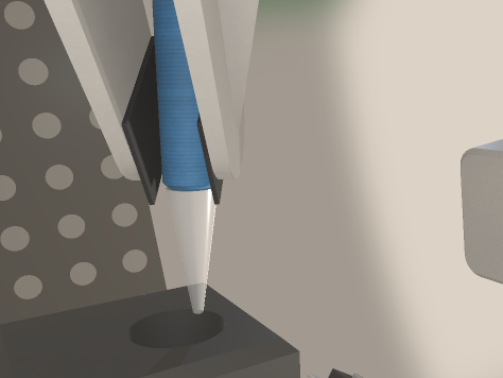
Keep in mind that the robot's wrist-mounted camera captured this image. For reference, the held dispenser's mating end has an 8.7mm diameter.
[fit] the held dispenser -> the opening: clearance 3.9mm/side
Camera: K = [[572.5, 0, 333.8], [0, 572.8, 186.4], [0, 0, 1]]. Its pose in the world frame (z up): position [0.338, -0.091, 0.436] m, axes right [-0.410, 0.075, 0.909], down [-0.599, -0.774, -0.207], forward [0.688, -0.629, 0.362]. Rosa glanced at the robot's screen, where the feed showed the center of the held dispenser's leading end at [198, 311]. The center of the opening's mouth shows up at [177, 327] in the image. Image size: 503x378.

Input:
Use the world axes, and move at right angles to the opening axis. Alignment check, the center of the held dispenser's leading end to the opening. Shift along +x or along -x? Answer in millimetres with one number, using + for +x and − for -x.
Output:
0.7

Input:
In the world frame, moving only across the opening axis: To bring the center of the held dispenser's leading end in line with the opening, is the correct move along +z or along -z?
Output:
-z

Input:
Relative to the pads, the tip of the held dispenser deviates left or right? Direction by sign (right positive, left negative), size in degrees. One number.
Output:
0

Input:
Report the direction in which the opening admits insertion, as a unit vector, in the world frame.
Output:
[-0.47, -0.87, -0.14]

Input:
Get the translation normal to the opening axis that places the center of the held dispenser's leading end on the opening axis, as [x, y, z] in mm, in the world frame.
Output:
[0.7, 0.2, -3.6]

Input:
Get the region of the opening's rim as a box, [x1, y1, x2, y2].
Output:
[127, 309, 225, 348]

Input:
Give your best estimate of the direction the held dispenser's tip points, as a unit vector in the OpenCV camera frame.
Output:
[0.00, 0.98, 0.17]

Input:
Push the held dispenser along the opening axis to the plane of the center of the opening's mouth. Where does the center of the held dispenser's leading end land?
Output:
[198, 324]
